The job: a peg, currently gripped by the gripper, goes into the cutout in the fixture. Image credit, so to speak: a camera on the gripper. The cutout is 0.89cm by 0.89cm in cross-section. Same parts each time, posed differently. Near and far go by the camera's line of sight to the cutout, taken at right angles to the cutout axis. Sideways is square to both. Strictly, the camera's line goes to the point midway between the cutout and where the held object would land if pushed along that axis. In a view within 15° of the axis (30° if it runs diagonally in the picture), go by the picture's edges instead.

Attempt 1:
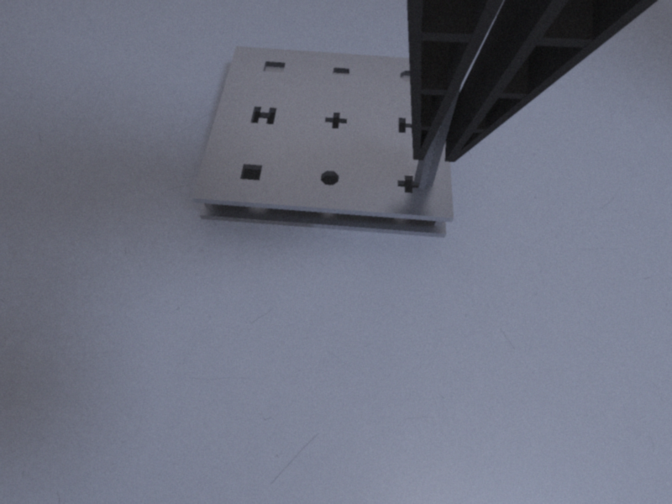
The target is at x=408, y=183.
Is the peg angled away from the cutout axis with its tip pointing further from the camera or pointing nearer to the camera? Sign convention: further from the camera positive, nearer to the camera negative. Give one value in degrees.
-2
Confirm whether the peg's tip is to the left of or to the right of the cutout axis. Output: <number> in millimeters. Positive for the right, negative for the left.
5.5
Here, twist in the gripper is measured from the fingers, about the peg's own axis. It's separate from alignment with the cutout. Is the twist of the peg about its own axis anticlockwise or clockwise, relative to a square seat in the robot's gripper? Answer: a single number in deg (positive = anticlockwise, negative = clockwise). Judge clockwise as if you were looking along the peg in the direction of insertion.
-16
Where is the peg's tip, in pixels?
x=423, y=182
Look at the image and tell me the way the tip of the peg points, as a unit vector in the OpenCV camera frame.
[0.00, 0.53, 0.85]
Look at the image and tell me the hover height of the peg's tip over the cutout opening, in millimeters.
0.3 mm

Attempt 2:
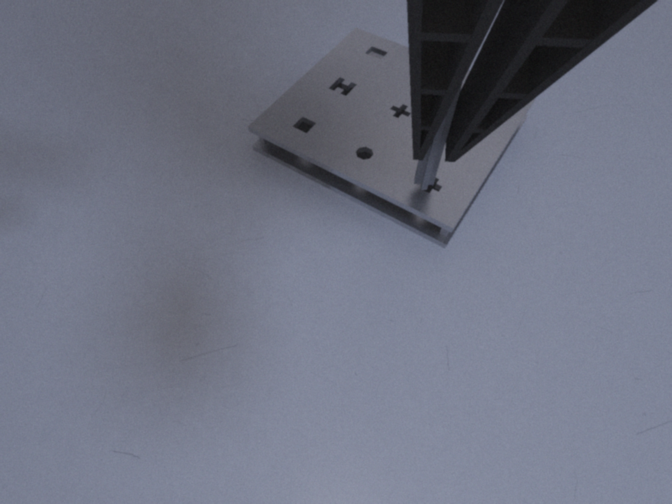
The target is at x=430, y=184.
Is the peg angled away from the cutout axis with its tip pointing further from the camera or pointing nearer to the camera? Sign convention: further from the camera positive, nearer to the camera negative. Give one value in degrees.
0
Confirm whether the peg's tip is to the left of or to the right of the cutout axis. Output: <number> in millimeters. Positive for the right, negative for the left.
-3.0
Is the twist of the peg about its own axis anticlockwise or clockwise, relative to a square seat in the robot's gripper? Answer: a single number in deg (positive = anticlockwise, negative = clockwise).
0
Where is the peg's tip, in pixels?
x=423, y=182
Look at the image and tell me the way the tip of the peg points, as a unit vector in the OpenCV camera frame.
[0.00, 0.53, 0.85]
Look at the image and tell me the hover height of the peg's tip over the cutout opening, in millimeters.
3.4 mm

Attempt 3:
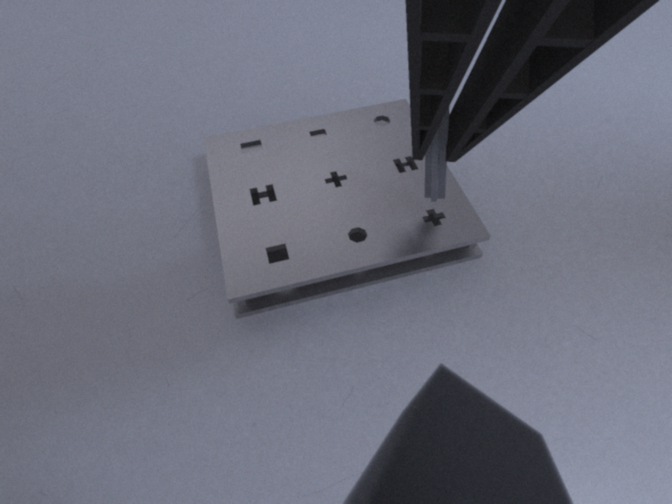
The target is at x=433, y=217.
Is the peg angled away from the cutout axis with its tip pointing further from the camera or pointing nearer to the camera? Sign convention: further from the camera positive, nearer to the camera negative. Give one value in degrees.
-15
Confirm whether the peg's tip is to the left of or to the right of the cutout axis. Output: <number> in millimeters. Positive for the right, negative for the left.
-1.4
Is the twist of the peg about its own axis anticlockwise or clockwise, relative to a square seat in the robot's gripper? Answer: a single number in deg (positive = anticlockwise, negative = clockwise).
-14
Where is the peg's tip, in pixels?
x=435, y=196
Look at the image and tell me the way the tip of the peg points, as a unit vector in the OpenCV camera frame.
[0.11, 0.80, 0.60]
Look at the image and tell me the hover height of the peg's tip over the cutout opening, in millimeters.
8.7 mm

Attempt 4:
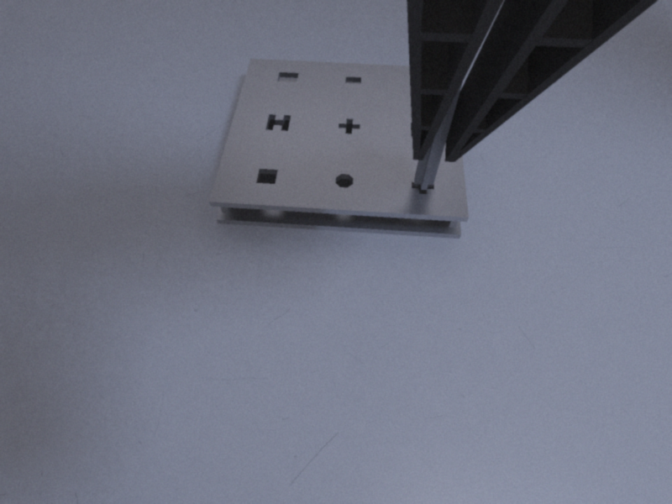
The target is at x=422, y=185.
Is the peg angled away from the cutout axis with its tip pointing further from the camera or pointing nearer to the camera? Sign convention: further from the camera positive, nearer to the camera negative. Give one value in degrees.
0
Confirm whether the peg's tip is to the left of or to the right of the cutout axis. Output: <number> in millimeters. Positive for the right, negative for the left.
0.0
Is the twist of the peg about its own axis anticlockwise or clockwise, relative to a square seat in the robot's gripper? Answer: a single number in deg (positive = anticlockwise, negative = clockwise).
0
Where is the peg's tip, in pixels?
x=423, y=182
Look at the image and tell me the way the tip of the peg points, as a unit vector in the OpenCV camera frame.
[0.00, 0.53, 0.85]
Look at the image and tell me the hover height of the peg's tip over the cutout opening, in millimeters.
1.8 mm

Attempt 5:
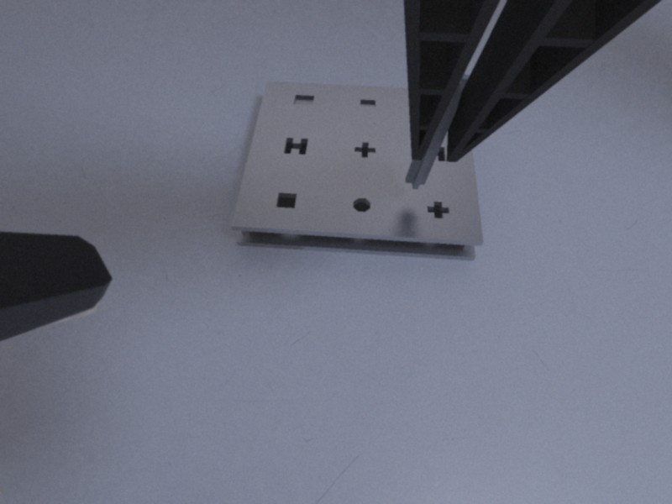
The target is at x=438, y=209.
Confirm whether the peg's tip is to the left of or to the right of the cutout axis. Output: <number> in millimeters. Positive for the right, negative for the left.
-12.2
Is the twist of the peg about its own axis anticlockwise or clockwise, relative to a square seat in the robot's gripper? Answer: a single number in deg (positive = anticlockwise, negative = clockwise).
0
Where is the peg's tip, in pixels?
x=414, y=181
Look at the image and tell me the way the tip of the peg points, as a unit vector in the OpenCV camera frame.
[-0.11, 0.52, 0.85]
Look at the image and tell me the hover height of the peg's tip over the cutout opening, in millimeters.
11.3 mm

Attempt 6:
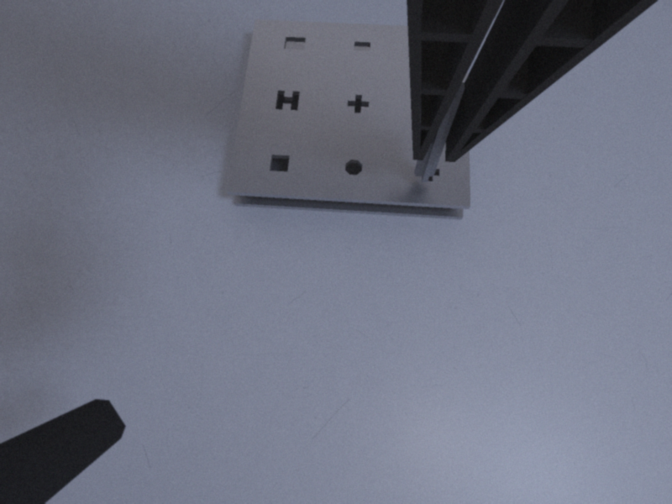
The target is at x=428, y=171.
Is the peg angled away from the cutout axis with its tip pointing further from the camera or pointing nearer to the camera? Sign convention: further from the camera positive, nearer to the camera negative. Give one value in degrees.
-4
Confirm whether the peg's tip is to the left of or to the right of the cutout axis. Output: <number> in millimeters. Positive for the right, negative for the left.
-1.6
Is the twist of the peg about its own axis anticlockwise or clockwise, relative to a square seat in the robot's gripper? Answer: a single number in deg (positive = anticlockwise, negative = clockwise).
5
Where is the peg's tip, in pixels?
x=423, y=173
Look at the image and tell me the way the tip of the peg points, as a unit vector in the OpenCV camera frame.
[0.02, 0.37, 0.93]
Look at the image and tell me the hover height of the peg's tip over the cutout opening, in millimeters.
6.8 mm

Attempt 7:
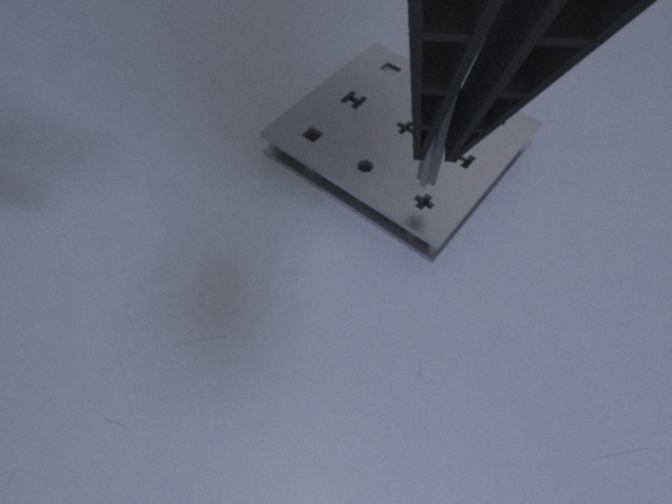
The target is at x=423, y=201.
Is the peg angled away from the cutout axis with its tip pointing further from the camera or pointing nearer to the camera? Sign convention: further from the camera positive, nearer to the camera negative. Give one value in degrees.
3
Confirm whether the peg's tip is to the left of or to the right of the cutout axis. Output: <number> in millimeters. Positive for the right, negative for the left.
-1.3
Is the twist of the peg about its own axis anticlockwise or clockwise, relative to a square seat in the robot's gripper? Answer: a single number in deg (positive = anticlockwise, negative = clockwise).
-27
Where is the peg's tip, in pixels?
x=426, y=180
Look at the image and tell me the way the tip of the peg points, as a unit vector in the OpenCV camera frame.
[0.04, 0.49, 0.87]
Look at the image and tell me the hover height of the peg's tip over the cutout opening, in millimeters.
13.9 mm
